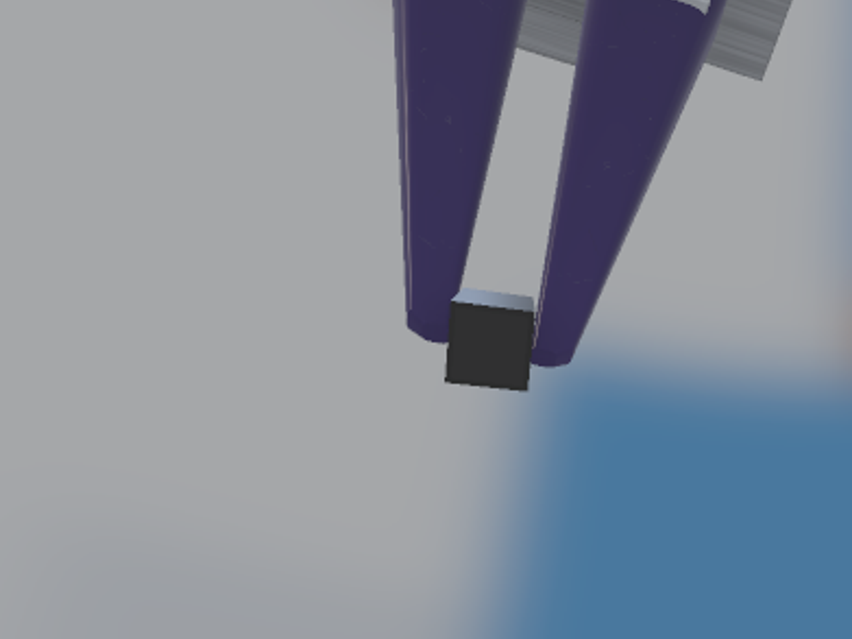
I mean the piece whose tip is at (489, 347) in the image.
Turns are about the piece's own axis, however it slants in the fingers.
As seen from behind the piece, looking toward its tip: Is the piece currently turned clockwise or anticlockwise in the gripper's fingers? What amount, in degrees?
6° clockwise
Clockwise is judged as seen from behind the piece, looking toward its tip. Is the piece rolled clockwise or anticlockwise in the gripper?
Clockwise
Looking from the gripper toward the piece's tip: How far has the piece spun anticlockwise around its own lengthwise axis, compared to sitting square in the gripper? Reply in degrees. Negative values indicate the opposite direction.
-6
